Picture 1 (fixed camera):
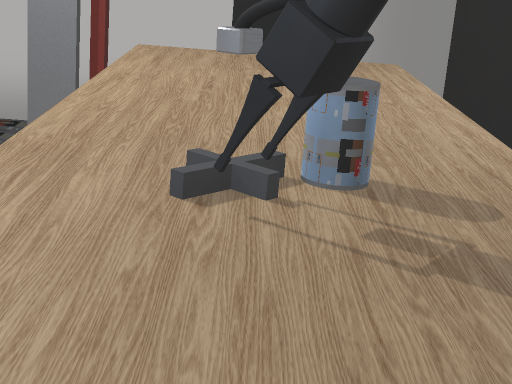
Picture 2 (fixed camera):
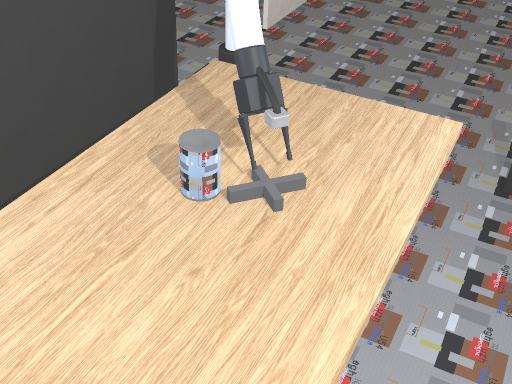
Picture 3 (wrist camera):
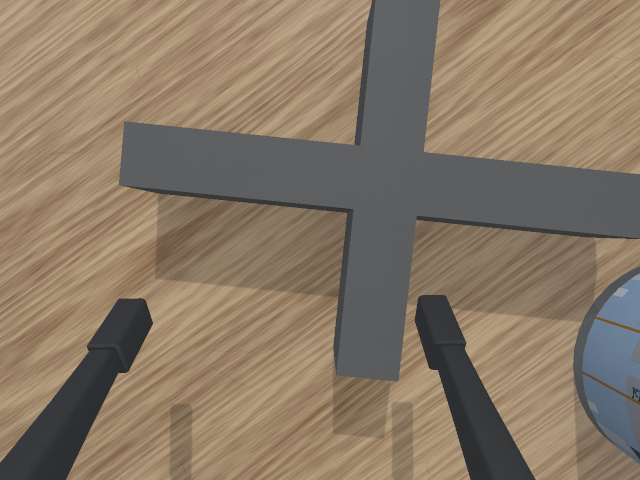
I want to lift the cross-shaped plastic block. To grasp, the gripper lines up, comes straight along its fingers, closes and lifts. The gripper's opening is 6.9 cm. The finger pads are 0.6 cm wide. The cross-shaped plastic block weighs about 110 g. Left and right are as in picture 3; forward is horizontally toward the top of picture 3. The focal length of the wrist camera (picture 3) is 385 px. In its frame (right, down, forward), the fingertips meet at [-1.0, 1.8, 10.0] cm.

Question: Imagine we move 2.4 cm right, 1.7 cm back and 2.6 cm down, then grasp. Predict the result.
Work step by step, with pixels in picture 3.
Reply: Open fingertips: [258, 345] and [468, 343]
Their height above the table: 1.0 cm
Way in: clear.
The fingers overlap it by 1.7 cm from their tips.
Width at the pads: 1.8 cm
Once gripped, the pads press on it head-on.
Weight: about 110 g
Center of mass: [381, 185]
The pads can hold that.
Answer: It's held firmly, and lifts cleanly.

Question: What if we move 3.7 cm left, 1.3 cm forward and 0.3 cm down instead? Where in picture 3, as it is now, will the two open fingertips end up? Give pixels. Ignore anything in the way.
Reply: [14, 261] and [274, 259]

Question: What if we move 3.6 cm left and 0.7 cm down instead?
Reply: [31, 305] and [278, 302]

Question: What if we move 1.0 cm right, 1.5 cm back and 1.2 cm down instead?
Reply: [202, 352] and [439, 350]

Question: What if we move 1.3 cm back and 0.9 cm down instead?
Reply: [165, 349] and [407, 346]

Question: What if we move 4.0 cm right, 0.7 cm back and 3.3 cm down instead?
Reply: [306, 310] and [506, 308]
